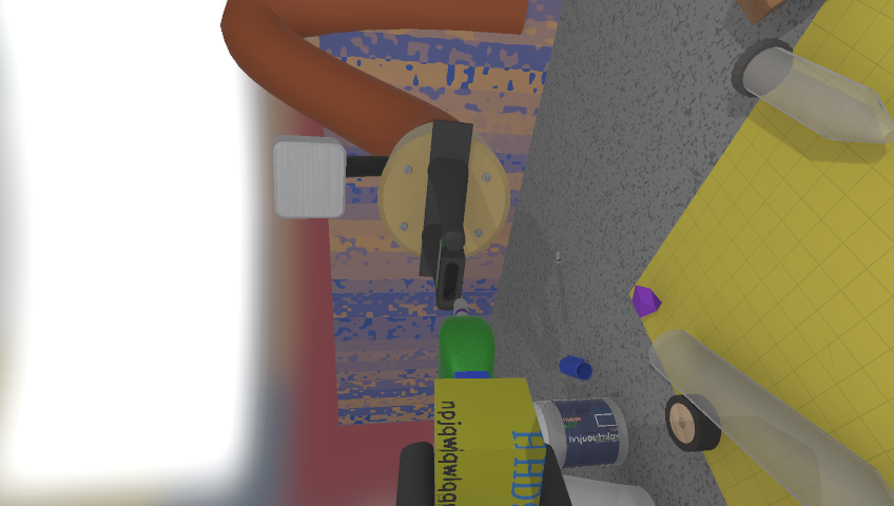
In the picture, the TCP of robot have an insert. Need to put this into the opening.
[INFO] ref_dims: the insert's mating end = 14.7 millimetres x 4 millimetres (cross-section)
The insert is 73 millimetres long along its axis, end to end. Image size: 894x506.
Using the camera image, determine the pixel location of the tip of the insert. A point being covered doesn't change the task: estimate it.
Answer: (459, 317)
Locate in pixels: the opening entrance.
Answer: (451, 283)
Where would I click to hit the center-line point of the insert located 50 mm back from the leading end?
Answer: (473, 436)
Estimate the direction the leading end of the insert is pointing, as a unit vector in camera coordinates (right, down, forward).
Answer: [-0.04, -0.39, 0.92]
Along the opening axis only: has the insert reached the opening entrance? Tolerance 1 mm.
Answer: no
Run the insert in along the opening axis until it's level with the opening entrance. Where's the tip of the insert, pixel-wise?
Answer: (455, 285)
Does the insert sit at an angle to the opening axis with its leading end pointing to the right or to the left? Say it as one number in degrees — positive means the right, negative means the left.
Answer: 0
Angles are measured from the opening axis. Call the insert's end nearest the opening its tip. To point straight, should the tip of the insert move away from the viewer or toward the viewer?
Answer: away
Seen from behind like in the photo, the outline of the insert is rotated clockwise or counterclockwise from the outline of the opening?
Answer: counterclockwise
